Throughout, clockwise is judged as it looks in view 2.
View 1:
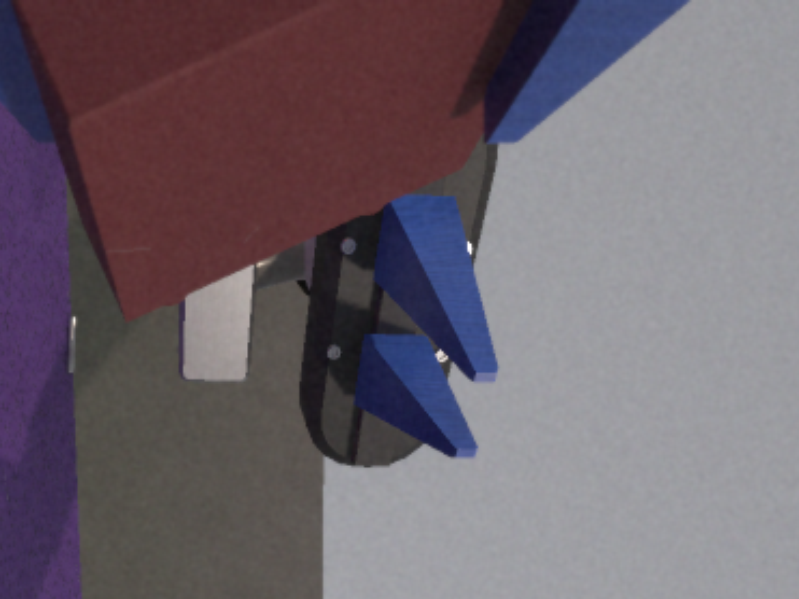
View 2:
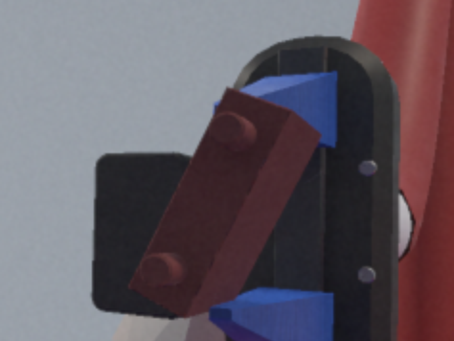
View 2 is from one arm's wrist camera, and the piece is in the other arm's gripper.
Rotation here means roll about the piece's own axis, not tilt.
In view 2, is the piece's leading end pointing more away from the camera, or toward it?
Toward
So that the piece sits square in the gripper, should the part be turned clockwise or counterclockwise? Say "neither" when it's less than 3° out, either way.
Counterclockwise
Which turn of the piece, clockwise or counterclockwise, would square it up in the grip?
Counterclockwise
